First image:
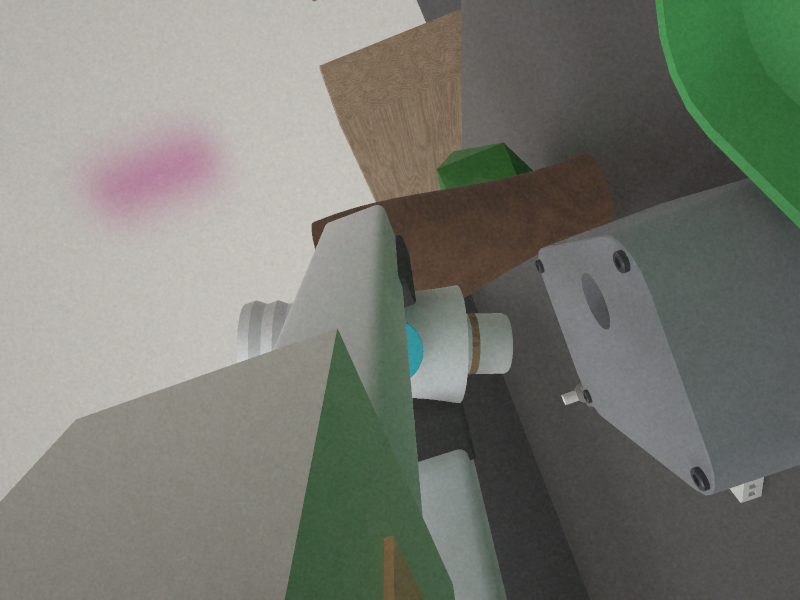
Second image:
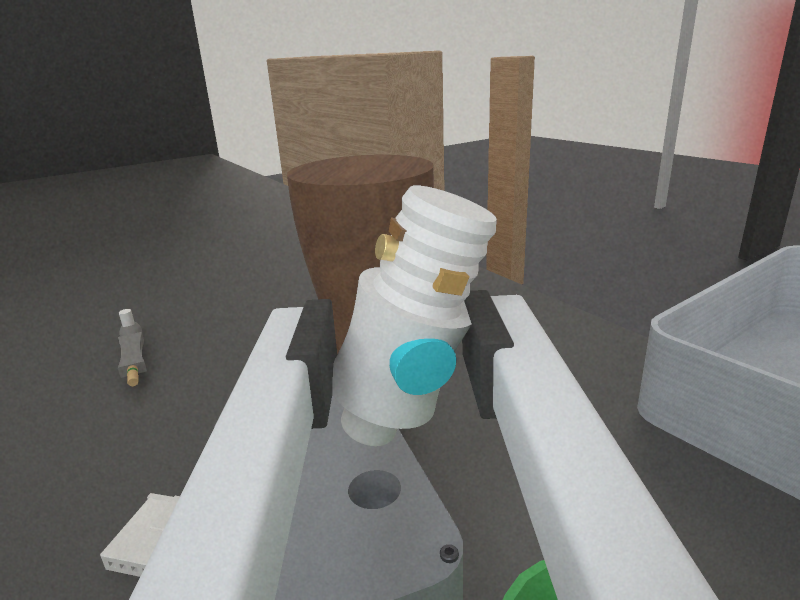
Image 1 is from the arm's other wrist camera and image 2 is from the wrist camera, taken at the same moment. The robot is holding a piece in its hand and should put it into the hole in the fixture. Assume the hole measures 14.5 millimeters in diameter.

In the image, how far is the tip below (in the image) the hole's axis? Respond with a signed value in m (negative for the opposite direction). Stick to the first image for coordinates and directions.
0.0020
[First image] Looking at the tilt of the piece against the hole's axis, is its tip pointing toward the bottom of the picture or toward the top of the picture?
Down
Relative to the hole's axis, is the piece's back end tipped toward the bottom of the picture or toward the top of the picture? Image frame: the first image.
Up
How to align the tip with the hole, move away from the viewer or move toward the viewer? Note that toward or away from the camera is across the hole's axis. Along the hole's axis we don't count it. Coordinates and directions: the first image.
Away
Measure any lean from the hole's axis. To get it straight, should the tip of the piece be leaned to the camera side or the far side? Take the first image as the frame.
Lean it 10.3° to the camera side.
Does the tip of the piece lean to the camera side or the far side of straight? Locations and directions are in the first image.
It leans to the far side, by 10.3°.
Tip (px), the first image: [504, 343]
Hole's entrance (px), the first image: [595, 301]
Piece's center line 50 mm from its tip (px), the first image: [288, 345]
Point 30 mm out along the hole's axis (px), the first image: [476, 344]
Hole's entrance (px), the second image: [374, 488]
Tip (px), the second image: [367, 427]
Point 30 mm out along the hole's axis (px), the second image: [366, 397]
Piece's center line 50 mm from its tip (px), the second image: [437, 244]
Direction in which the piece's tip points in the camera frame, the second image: [-0.32, 0.87, 0.39]
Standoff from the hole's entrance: 0.0238 m
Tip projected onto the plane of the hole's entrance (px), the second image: [373, 499]
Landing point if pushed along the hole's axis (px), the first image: [602, 307]
